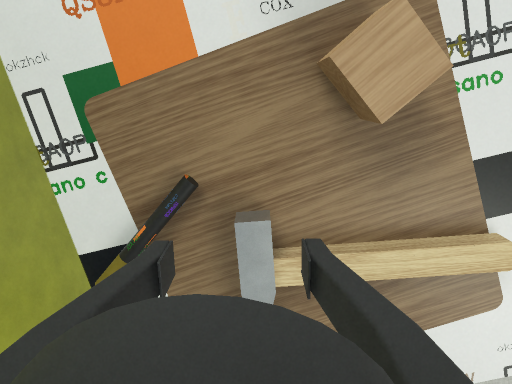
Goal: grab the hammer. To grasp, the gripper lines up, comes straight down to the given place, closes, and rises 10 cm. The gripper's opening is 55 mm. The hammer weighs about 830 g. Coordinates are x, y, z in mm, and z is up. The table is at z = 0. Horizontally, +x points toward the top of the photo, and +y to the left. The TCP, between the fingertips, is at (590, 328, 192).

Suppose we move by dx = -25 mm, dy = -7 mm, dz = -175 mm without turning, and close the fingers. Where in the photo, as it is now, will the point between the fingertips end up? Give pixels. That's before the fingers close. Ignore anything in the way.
(256, 202)

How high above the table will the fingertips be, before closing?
18 mm

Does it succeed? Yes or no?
No
